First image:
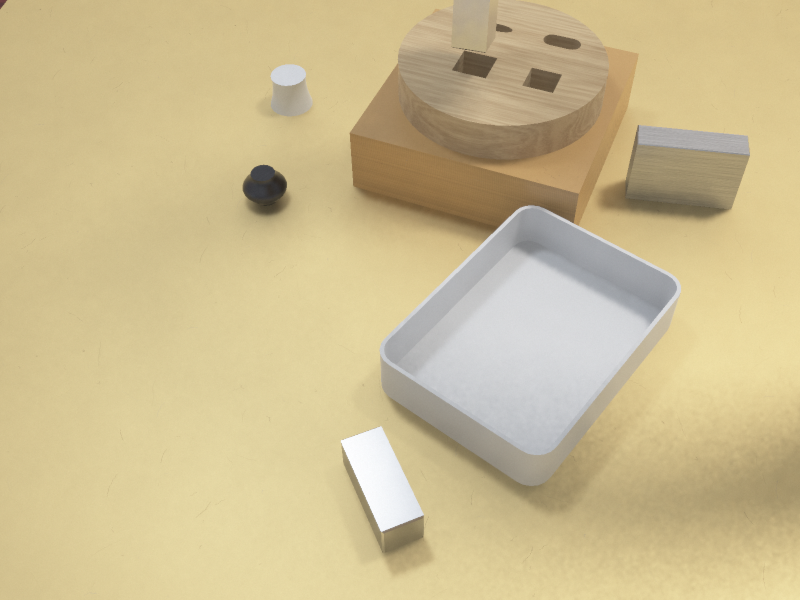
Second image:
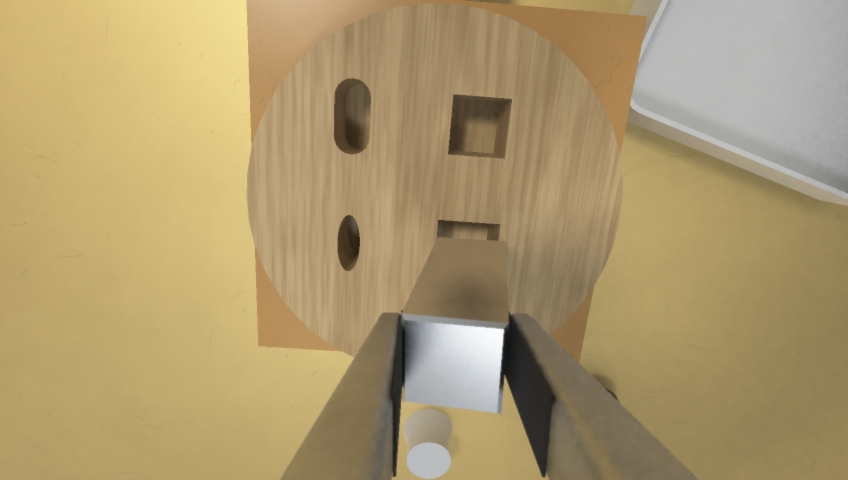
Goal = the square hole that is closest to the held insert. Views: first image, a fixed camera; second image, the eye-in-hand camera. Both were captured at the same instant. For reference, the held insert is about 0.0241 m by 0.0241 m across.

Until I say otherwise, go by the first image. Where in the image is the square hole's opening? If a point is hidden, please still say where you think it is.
(474, 64)

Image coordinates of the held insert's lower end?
(473, 43)

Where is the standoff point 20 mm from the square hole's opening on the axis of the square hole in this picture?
(476, 39)

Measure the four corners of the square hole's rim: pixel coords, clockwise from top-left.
(464, 50), (497, 58), (485, 78), (451, 70)

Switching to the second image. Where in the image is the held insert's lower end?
(470, 269)

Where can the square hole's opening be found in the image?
(466, 251)

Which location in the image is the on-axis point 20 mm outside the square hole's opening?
(472, 268)

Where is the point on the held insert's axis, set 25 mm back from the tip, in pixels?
(464, 299)

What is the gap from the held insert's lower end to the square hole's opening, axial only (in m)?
0.0161

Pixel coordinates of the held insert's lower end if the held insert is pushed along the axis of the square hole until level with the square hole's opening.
(465, 256)

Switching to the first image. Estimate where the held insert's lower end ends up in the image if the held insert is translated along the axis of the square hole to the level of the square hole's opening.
(472, 63)

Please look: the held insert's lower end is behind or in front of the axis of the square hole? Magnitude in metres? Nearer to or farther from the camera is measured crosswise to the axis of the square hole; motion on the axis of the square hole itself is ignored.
0.0005 m behind

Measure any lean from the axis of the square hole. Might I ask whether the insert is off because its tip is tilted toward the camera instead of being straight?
Yes

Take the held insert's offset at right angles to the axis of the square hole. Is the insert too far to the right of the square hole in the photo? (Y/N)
N

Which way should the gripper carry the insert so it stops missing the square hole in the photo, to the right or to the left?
It should carry it to the right.
